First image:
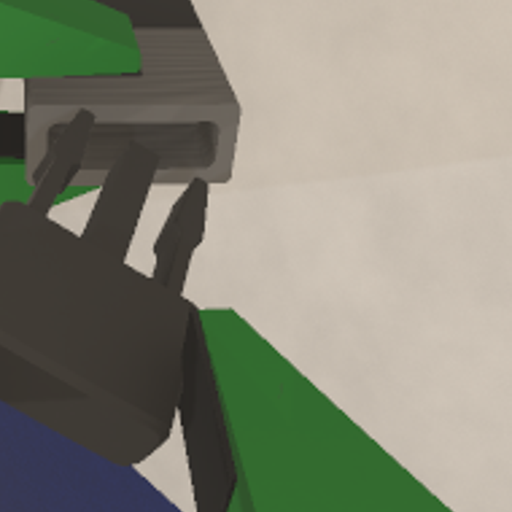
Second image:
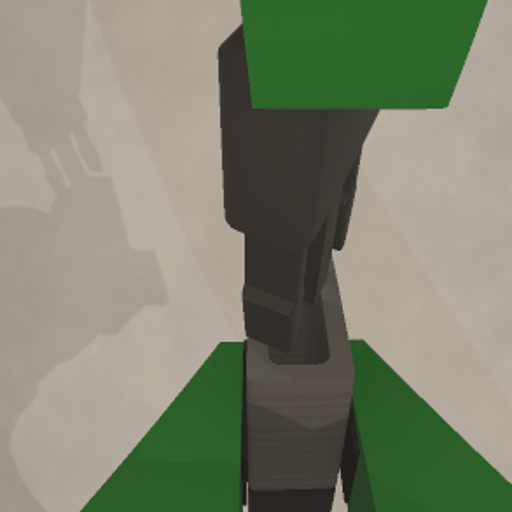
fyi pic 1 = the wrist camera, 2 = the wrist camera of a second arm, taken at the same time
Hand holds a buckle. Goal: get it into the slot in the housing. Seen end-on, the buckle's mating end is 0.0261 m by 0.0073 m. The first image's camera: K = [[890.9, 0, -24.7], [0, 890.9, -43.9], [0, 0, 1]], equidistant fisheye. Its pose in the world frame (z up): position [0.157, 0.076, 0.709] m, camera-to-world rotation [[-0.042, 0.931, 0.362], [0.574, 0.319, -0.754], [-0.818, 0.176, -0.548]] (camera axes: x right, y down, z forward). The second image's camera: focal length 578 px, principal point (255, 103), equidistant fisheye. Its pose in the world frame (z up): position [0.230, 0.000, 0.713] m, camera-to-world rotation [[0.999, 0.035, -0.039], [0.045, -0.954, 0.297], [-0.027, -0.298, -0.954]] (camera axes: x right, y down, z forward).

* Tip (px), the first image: (134, 162)
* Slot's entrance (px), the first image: (133, 146)
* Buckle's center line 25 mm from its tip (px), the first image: (96, 260)
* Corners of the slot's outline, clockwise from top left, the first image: (47, 123), (220, 121), (214, 168), (45, 170)
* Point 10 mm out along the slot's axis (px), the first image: (141, 181)
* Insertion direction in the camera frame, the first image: [0.04, -0.34, 0.94]
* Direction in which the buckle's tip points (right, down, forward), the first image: [0.35, -0.33, 0.88]
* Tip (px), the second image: (298, 285)
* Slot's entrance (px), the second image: (294, 304)
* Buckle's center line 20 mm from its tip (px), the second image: (308, 200)
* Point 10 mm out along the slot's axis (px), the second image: (297, 253)
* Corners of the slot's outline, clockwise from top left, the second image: (265, 255), (314, 255), (331, 363), (268, 365)
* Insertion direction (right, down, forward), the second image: [0.00, 0.94, 0.34]
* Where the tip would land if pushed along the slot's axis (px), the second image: (297, 304)
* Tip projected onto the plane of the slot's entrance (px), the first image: (132, 148)
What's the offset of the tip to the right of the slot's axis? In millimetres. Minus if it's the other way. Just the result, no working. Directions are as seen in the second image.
0
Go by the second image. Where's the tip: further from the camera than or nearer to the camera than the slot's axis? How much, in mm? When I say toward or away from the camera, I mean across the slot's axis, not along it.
0 mm
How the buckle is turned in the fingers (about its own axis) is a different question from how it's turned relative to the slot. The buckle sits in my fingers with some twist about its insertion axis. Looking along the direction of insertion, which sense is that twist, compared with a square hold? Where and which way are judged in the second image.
Clockwise
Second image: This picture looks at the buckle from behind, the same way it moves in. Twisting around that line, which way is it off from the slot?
Clockwise.
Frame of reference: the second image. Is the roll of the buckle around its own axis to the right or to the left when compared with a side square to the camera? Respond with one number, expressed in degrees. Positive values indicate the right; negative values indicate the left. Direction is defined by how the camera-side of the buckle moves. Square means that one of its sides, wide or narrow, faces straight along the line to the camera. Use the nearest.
-18
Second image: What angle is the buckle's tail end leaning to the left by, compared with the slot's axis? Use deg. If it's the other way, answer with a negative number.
-2
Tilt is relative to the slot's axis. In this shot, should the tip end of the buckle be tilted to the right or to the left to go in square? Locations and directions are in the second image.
It should be tilted to the right.
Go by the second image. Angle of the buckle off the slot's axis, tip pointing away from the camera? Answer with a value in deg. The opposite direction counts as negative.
18
